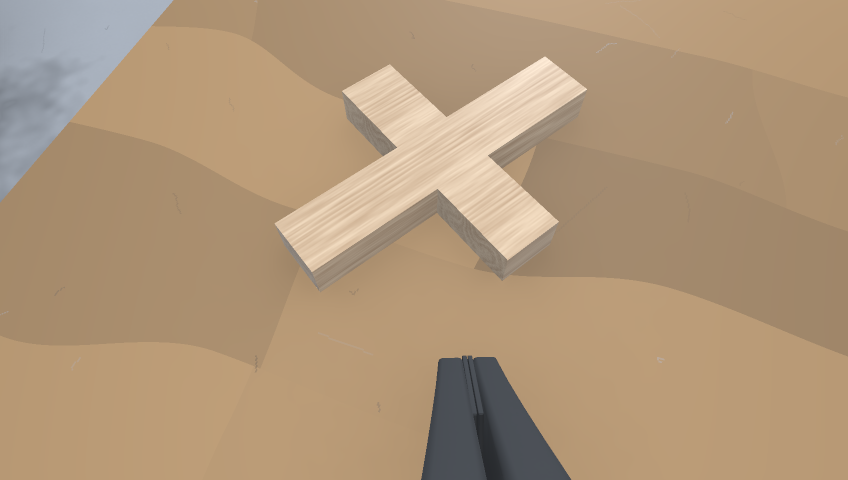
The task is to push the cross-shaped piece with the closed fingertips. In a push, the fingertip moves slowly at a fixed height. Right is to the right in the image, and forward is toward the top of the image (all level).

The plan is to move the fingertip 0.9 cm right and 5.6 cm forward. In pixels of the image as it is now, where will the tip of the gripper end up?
(491, 186)

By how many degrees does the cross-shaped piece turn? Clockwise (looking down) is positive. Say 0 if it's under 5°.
-28

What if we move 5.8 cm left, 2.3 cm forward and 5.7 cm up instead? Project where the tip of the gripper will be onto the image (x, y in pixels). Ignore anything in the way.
(122, 155)

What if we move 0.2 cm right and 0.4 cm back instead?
(476, 403)

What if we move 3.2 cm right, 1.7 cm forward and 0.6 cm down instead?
(589, 324)
